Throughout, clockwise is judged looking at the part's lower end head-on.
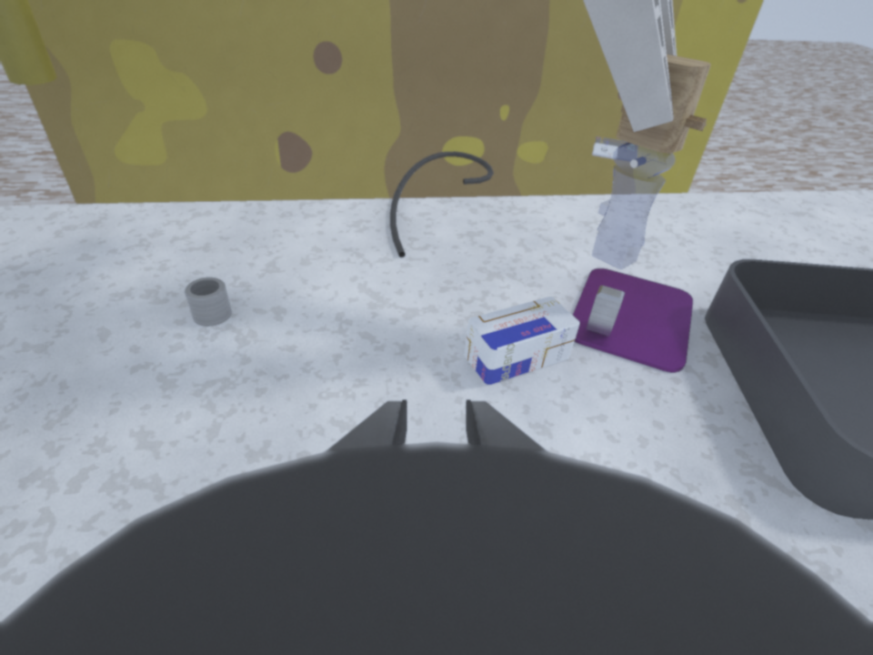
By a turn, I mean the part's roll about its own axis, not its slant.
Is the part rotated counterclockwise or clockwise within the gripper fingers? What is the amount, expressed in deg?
counterclockwise, 24 degrees
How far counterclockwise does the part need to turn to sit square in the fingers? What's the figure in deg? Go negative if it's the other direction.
-24
